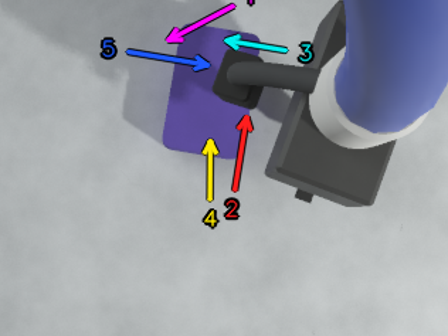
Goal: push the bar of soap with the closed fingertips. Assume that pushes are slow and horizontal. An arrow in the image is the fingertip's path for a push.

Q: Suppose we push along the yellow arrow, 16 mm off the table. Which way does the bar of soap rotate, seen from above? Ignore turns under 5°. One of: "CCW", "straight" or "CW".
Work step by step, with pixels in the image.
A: The push goes from (210, 199) to (210, 141).
In the image, it goes mostly up.
The center of mass is at (210, 92).
The push's line passes through the center of mass.
Pushing up, through the center of mass, slides it with almost no turn.
Answer: straight
